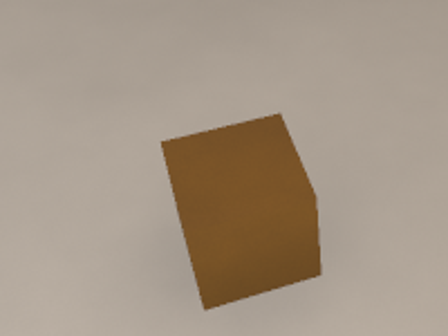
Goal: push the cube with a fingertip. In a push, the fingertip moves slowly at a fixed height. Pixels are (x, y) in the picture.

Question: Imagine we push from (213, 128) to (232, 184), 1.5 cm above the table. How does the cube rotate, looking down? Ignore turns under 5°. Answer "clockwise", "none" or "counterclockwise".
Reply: none
